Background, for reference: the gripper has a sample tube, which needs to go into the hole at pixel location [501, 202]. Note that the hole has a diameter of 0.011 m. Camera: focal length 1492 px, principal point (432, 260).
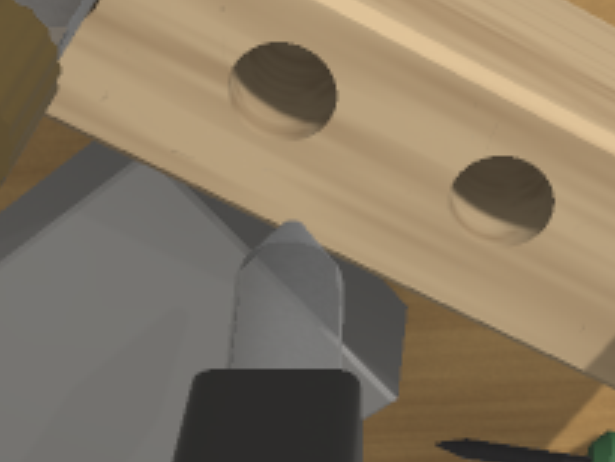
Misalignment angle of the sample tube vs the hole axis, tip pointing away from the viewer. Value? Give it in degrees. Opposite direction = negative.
-3
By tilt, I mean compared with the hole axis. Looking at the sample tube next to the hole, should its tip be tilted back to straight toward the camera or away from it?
Its tip should be tilted back away from the camera.
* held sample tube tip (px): (292, 230)
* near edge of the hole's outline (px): (509, 156)
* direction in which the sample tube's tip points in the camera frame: [-0.04, -0.58, 0.81]
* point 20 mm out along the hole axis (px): (500, 311)
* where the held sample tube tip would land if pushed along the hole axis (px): (300, 196)
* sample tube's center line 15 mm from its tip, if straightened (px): (272, 315)
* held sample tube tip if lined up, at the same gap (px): (501, 236)
